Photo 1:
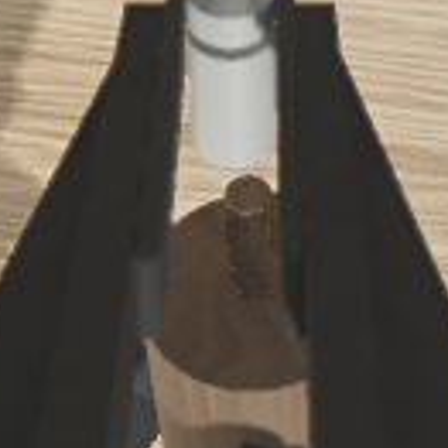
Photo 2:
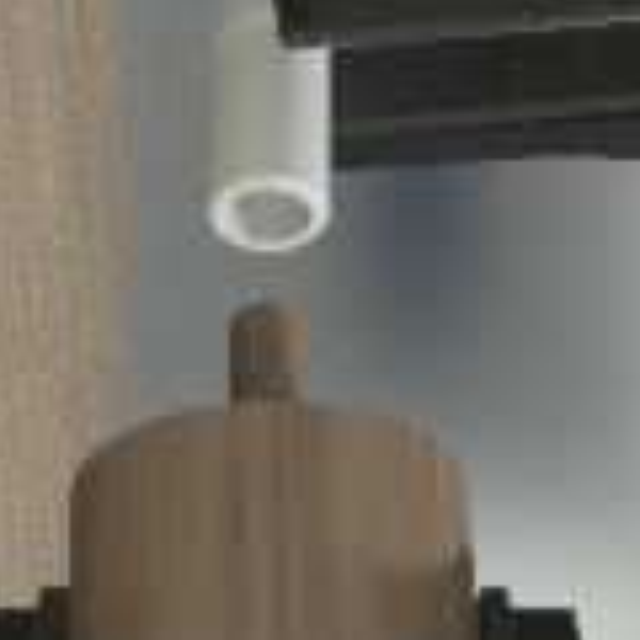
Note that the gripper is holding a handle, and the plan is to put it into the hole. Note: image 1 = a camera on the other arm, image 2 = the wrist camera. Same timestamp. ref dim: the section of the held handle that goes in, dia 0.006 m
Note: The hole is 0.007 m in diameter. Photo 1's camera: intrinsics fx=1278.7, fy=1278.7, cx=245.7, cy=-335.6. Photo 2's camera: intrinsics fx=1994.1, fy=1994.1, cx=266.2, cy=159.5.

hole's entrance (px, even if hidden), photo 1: (233, 137)
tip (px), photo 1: (247, 192)
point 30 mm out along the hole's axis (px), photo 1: (236, 310)
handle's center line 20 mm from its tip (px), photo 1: (258, 309)
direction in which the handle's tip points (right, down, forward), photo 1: [-0.07, -0.91, -0.41]
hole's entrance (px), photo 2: (267, 217)
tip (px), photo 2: (265, 320)
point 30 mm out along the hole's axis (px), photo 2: (261, 549)
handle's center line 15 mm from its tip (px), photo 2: (269, 493)
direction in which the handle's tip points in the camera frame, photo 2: [-0.02, -0.80, 0.59]
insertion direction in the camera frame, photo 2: [0.01, -0.77, 0.64]
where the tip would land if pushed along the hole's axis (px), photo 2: (267, 229)
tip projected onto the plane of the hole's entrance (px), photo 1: (246, 137)

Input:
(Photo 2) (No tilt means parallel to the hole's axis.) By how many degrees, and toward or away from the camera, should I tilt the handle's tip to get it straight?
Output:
3 degrees, away from the camera.

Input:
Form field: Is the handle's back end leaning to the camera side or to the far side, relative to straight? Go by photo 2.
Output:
The back end leans 3° to the far side.

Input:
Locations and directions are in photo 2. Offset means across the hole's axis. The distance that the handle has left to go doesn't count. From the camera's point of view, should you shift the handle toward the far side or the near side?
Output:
The near side
